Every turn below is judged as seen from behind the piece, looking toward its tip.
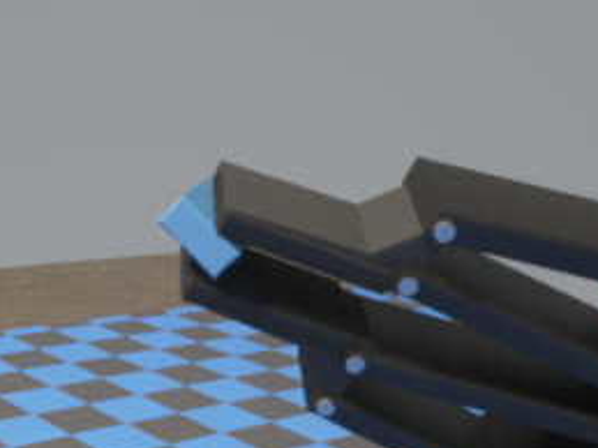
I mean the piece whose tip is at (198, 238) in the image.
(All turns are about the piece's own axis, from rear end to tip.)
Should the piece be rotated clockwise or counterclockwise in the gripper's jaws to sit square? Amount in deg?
Clockwise, 16 degrees
